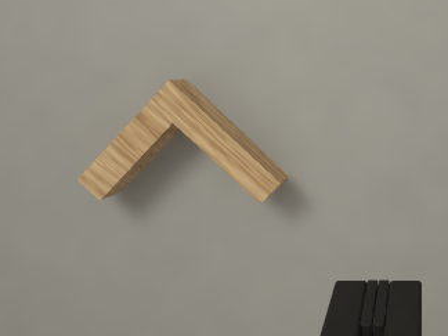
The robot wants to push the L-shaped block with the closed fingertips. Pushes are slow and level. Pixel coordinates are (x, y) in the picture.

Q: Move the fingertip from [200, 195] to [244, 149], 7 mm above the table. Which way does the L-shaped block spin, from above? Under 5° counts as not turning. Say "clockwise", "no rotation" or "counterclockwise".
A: counterclockwise
